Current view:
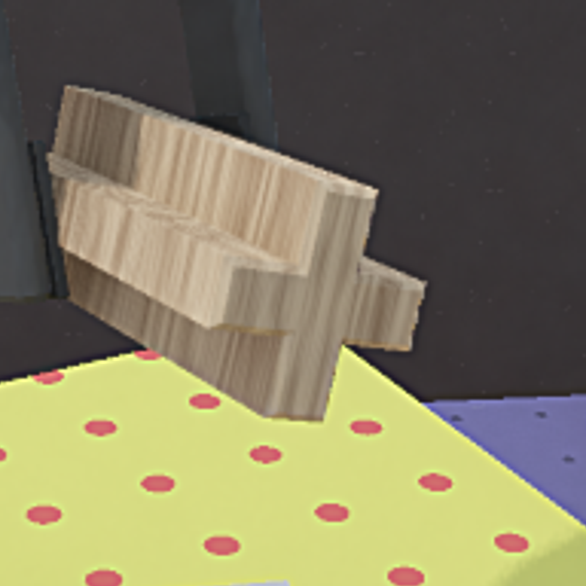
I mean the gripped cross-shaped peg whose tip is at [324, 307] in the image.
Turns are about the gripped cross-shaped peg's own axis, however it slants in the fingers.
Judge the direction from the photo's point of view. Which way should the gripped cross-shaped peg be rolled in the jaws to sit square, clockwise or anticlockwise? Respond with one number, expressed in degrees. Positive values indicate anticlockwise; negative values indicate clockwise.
+17
